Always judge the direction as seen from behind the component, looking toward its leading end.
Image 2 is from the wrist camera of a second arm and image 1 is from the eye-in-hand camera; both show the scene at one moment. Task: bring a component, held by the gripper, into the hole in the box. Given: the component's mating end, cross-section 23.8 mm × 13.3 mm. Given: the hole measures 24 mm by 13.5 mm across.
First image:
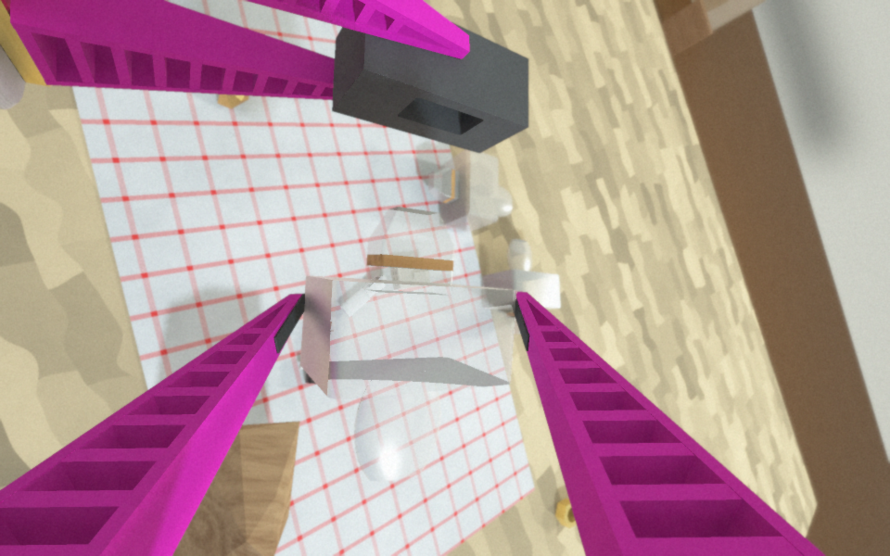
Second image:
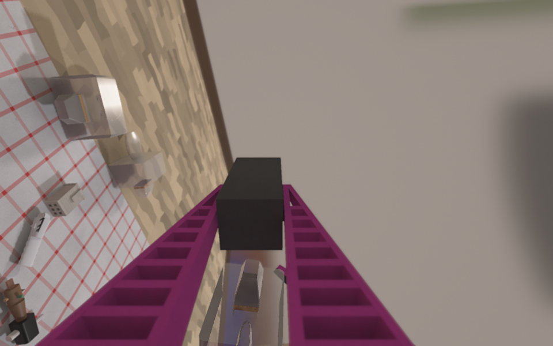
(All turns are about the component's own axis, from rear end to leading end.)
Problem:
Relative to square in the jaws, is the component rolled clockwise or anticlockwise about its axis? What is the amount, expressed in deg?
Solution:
29° clockwise
